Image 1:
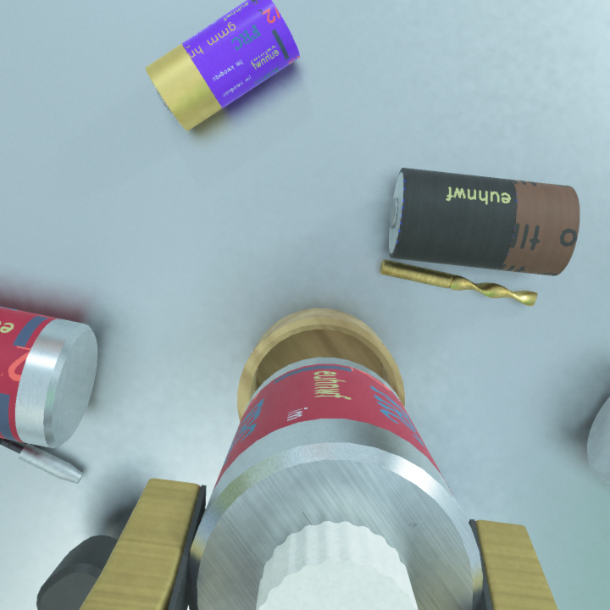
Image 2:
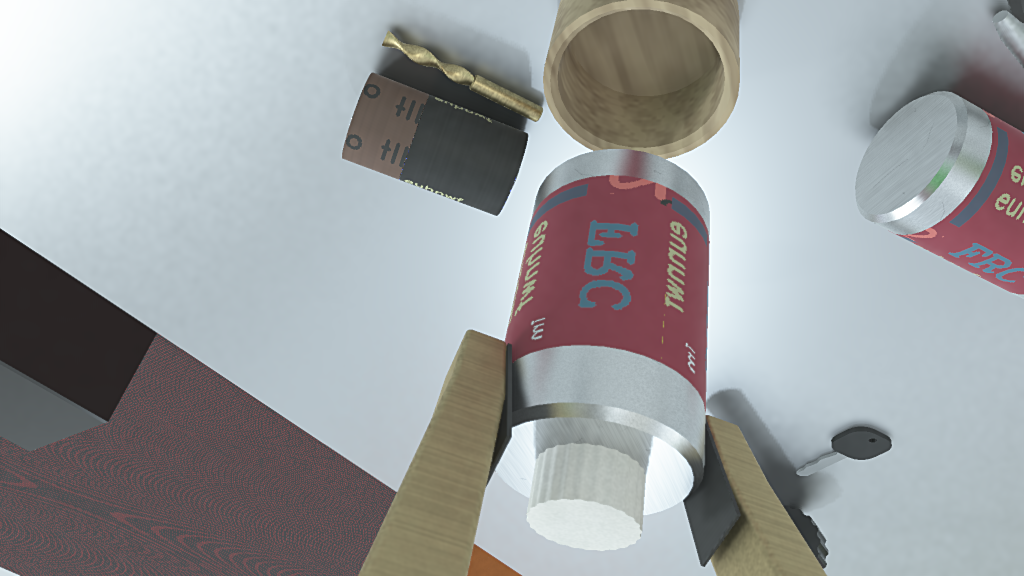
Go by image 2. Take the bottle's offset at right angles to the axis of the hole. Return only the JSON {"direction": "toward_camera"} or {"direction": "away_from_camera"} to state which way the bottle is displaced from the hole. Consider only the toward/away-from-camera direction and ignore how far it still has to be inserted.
{"direction": "away_from_camera"}

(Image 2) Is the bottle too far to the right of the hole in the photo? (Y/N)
N
